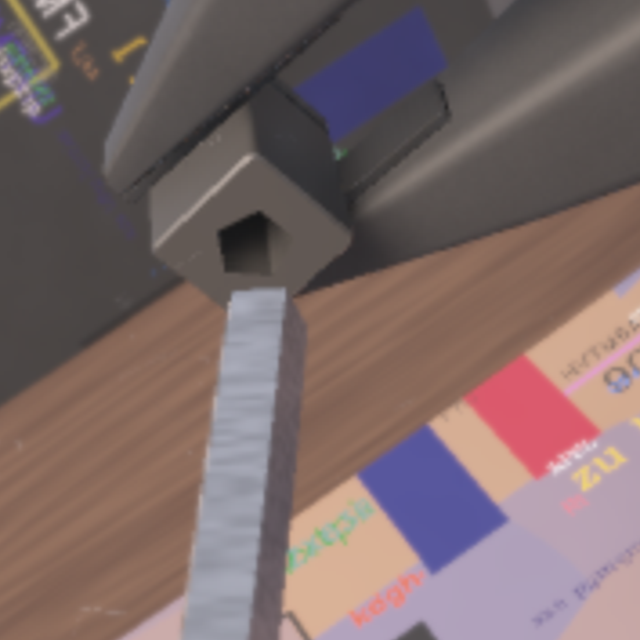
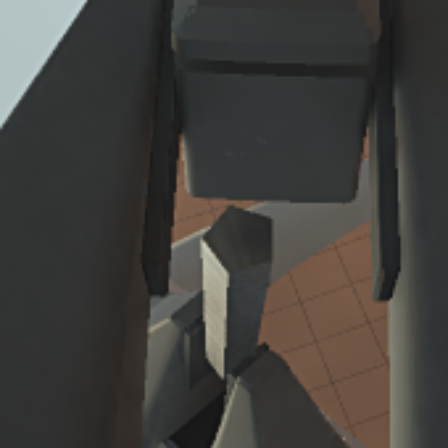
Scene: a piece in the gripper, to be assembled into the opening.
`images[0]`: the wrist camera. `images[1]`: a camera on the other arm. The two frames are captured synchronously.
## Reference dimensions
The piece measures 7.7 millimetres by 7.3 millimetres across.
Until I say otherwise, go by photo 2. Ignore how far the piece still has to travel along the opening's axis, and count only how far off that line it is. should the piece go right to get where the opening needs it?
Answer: yes

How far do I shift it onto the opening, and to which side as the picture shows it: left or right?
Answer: 3.2 mm to the right

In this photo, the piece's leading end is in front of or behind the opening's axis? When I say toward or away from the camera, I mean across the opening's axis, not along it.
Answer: In front

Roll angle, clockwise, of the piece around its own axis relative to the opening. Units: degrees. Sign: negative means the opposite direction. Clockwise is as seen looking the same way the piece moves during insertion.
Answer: +20.1

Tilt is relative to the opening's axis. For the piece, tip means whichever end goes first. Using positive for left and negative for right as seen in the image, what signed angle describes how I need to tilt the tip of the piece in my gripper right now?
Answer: 1.7°

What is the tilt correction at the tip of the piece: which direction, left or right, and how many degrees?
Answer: Left, 1.7°

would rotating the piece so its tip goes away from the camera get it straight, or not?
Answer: yes
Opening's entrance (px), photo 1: [253, 245]
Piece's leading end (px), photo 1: [264, 318]
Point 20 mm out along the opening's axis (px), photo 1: [268, 361]
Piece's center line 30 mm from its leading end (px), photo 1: [233, 569]
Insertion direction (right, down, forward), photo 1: [0.00, -0.58, 0.81]
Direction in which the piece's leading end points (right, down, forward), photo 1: [0.14, -0.66, 0.74]
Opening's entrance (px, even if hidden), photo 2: [274, 130]
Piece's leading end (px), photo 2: [240, 239]
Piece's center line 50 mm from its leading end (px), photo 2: [234, 325]
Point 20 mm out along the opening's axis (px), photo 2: [271, 222]
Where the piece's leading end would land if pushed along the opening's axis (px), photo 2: [239, 153]
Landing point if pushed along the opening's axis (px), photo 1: [249, 211]

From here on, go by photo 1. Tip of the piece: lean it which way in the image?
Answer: Left

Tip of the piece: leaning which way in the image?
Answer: Right
